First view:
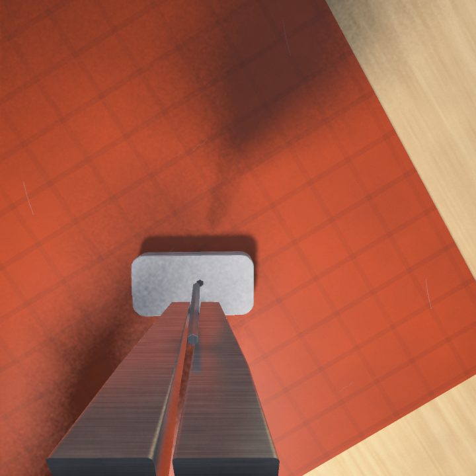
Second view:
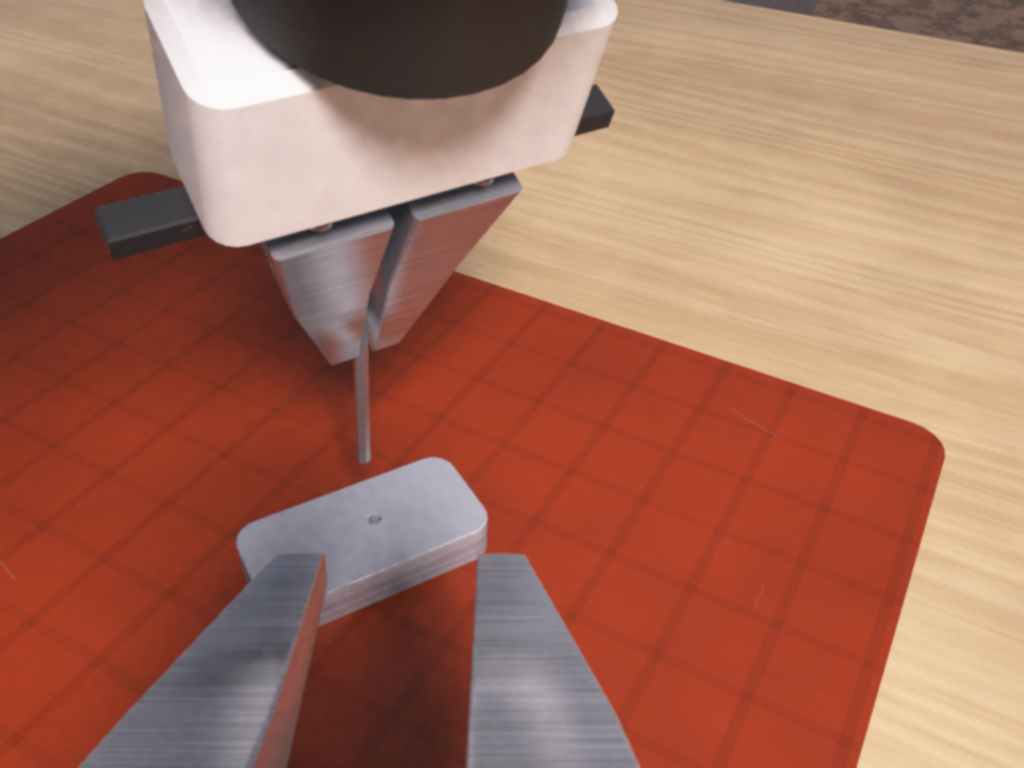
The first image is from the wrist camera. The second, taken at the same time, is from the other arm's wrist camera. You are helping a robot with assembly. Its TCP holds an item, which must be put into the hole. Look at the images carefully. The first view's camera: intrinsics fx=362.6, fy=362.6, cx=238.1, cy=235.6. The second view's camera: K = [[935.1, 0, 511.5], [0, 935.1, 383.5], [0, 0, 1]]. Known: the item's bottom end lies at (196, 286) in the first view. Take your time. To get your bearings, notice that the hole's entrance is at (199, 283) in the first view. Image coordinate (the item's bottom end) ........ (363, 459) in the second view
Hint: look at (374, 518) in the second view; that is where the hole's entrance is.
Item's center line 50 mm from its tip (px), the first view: (194, 317)
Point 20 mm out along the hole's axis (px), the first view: (197, 292)
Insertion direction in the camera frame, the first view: [-0.03, -0.10, 0.99]
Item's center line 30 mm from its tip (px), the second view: (361, 376)
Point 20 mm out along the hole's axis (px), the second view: (369, 470)
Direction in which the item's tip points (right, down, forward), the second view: [-0.08, 0.79, 0.61]
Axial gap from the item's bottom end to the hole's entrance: 21.4 mm
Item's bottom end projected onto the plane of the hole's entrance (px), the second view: (369, 511)
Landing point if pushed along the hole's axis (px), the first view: (199, 277)

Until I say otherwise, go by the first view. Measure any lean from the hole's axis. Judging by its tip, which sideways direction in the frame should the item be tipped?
Right

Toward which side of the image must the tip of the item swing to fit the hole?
Right

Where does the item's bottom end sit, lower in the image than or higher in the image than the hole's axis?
Higher

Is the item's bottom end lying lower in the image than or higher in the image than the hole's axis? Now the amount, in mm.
Higher, 3.6 mm

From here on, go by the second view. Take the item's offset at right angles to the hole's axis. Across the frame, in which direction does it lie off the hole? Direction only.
left
